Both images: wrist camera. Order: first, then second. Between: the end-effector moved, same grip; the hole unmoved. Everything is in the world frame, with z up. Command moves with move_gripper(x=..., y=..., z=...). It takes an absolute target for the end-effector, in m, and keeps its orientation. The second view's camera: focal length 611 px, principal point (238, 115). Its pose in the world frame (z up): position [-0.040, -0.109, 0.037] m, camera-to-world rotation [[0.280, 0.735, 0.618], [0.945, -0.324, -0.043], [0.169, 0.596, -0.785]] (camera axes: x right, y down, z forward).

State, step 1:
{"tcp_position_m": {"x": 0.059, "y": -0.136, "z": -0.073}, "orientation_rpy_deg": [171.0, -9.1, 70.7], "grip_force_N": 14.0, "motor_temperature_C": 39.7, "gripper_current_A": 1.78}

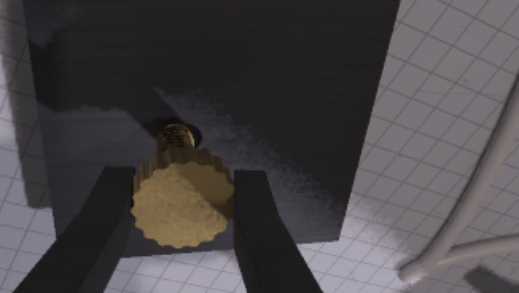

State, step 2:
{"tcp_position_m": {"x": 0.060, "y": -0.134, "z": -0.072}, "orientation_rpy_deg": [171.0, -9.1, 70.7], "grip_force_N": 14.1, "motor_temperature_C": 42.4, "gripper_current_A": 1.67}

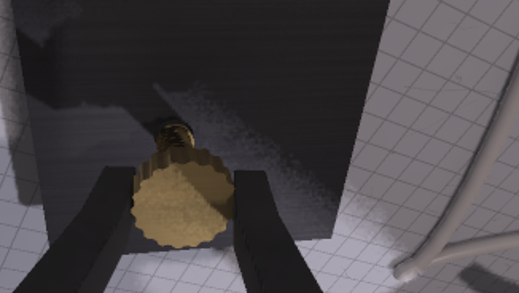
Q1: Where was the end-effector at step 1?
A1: {"x": 0.059, "y": -0.136, "z": -0.073}
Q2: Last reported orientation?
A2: [171.0, -9.1, 70.7]
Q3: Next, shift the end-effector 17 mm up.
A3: move_gripper(x=0.060, y=-0.134, z=-0.055)
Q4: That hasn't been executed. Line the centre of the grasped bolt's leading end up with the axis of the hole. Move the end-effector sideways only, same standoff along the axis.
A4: move_gripper(x=0.061, y=-0.134, z=-0.072)
